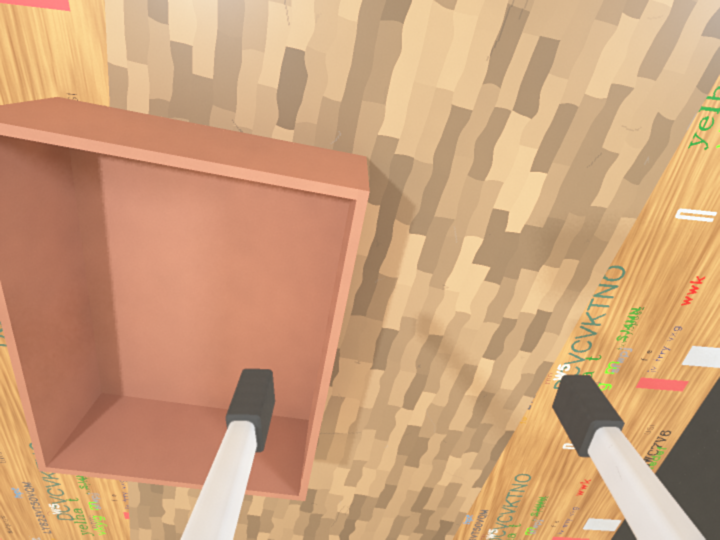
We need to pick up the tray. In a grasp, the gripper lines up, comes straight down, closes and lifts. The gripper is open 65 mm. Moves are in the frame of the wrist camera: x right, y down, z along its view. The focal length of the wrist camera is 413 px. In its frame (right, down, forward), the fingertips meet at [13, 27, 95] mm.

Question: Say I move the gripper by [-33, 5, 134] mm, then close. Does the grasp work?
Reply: Yes
